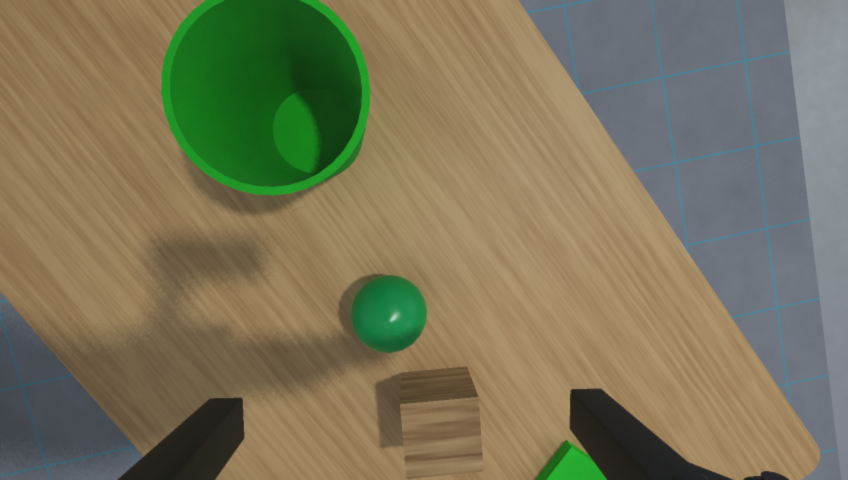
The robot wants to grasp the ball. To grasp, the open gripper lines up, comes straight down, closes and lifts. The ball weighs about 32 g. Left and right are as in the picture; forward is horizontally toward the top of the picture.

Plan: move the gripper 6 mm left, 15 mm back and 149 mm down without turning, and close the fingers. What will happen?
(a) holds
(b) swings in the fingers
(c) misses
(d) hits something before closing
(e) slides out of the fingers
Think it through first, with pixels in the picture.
Open fingertips: (325, 323) and (470, 320)
Their height above the table: 7 mm
Way in: clear.
The fingers overlap it by 39 mm from their tips.
Width at the pads: 45 mm
Once gripped, the pads press on it about 10° from head-on.
Weight: about 32 g
Center of mass: (389, 313), 10 mm horizontally from the middle of where it's gripped
The pads can hold that.
Answer: a
